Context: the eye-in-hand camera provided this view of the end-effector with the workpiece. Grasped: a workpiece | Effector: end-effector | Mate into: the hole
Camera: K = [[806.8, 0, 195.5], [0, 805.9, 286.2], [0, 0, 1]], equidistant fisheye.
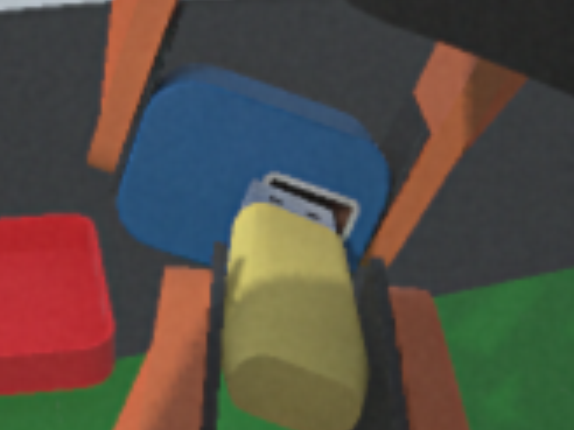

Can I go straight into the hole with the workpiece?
Not yet. Tilt the workpiece's back end 2° right, pivoting on its tip. Twist it 3° counterclockwise, as seen from its back end. Move the workpiece 3 mm right and 1 mm away from the camera. Then slide it straight in.
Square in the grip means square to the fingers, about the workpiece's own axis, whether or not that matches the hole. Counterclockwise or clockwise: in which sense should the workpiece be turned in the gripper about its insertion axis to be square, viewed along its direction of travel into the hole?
Counterclockwise
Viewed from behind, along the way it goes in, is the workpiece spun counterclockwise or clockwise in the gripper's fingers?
clockwise
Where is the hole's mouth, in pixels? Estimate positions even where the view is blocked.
(306, 208)
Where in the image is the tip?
(286, 209)
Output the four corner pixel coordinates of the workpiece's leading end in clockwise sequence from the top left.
(253, 178), (332, 211), (319, 239), (240, 206)
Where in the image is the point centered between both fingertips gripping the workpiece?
(288, 305)
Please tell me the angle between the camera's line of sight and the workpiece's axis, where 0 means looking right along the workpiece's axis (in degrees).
19°
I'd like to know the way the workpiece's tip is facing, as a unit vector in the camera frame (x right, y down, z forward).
[0.09, -0.41, 0.91]
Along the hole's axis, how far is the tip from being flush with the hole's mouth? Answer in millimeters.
2 mm
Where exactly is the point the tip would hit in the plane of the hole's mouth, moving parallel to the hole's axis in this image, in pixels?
(285, 203)
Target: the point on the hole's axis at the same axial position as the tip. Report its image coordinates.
(308, 214)
